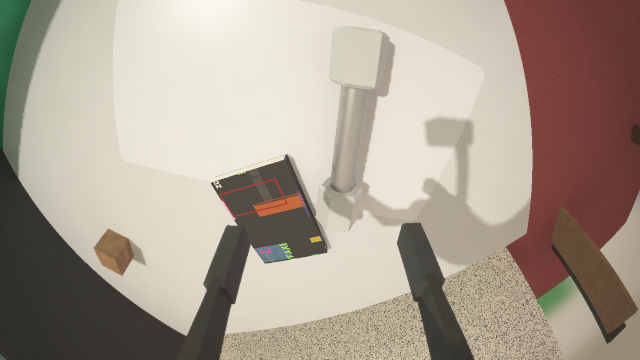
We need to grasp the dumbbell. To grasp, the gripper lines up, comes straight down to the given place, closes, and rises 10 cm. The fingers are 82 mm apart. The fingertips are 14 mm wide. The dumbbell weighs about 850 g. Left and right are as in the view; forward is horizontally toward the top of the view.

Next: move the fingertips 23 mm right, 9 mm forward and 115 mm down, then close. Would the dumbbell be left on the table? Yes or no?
No

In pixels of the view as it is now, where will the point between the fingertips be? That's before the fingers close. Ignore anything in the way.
(347, 137)

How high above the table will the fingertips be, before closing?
14 mm
